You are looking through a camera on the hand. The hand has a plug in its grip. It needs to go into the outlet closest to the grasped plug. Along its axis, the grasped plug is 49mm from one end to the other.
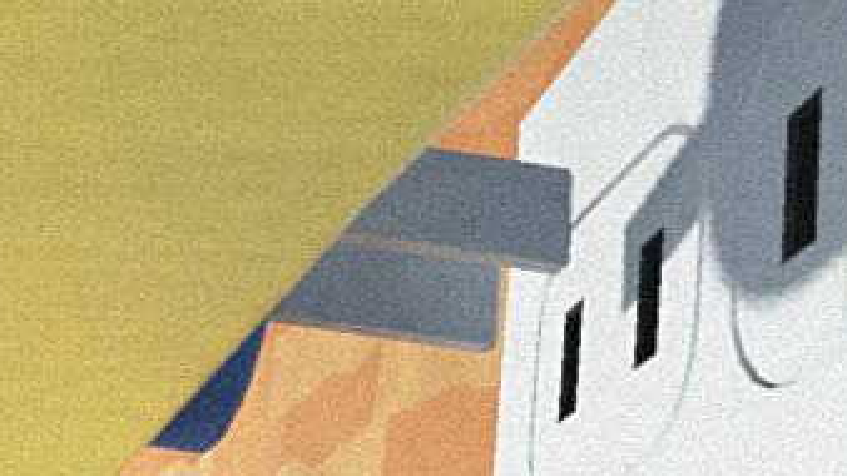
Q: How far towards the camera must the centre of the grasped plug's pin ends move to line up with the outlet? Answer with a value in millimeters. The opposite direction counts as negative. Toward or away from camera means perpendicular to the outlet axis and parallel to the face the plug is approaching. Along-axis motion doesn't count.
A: -2
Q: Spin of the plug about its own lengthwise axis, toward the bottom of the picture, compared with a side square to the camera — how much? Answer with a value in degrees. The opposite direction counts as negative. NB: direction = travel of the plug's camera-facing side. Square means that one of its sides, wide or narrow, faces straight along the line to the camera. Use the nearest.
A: -27
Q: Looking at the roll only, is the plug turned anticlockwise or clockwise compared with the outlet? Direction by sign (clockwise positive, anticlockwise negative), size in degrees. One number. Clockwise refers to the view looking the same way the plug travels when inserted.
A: -4
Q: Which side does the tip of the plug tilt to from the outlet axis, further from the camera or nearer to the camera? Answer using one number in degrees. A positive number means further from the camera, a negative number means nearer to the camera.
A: 0
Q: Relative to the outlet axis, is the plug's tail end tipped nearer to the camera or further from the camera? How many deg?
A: 0 degrees
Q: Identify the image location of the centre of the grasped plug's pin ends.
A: [531, 267]
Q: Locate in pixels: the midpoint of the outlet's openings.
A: [607, 331]
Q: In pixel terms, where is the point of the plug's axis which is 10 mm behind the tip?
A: [378, 244]
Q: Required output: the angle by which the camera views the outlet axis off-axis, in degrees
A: 70 degrees
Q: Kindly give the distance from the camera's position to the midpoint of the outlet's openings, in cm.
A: 11.4 cm
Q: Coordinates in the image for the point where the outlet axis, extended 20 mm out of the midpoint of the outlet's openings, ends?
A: [308, 287]
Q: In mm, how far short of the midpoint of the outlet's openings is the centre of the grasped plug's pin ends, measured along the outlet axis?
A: 6 mm
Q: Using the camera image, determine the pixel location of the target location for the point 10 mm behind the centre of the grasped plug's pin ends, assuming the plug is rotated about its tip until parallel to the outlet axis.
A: [378, 244]
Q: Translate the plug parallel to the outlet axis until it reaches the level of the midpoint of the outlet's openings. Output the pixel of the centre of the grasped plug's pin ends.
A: [626, 282]
